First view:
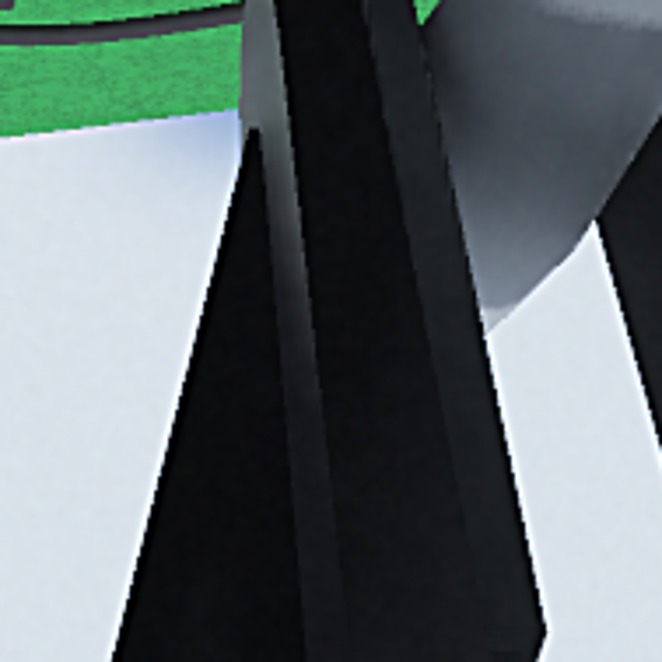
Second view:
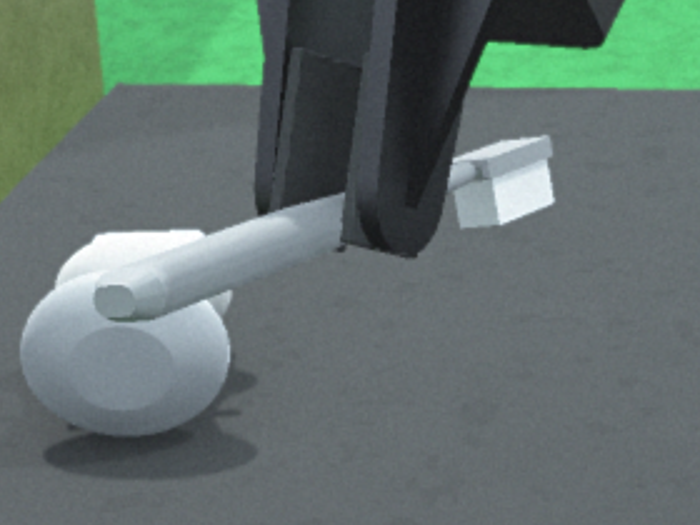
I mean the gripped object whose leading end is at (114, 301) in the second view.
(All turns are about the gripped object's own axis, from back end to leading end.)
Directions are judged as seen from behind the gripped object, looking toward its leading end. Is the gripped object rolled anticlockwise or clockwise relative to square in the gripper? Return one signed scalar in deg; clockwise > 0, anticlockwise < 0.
9

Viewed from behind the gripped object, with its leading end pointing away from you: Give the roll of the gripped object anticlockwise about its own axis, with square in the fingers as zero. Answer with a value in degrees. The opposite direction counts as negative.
-9

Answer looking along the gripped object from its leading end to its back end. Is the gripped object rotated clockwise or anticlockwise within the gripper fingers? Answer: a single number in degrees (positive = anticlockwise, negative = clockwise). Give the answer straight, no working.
9

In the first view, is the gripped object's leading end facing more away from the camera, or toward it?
away

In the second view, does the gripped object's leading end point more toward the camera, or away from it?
toward
